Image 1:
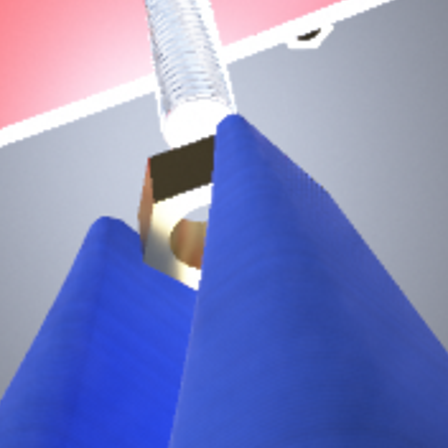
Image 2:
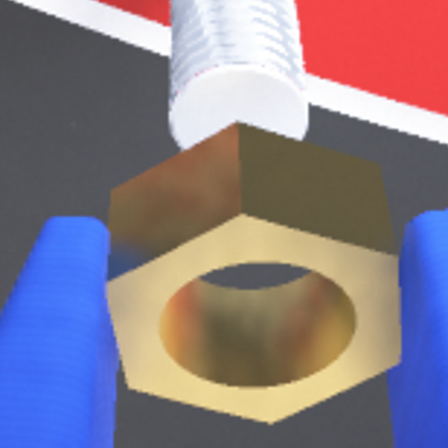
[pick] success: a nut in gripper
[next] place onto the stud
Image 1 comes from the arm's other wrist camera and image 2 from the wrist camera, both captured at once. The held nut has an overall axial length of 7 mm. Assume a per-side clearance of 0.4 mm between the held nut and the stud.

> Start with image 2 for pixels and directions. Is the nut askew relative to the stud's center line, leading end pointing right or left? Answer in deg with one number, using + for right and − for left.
0
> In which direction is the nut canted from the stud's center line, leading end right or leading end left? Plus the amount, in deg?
0°
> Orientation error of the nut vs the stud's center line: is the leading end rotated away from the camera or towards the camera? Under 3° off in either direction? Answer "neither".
neither
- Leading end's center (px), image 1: (209,188)
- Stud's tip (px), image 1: (200,129)
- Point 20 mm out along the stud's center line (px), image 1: (226,269)
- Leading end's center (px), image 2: (252,229)
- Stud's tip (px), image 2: (239,121)
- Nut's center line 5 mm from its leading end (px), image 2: (256,300)
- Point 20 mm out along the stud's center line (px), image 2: (254,399)
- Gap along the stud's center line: 8.9 mm
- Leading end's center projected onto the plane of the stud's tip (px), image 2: (245,121)
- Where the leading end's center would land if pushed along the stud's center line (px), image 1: (198,130)
